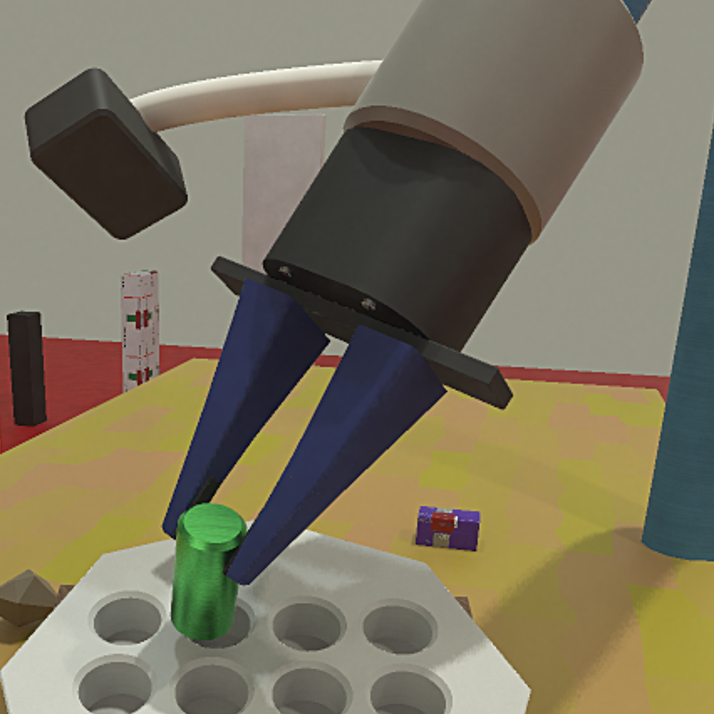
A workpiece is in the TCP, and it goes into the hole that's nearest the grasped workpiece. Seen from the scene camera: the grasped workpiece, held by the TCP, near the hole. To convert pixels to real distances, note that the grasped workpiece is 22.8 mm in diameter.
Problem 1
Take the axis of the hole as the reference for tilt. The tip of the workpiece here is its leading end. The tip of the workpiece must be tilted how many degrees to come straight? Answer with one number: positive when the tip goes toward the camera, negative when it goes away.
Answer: +5°

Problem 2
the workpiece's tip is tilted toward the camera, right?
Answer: no

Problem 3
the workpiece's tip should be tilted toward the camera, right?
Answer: yes

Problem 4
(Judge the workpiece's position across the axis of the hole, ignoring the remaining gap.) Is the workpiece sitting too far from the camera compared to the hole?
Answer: No

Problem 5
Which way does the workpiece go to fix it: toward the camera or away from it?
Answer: Away from the camera, 8 mm.

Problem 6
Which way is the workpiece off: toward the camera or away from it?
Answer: Toward the camera, 8 mm.

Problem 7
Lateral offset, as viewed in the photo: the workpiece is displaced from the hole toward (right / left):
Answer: Left

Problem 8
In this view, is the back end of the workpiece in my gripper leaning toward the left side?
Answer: No
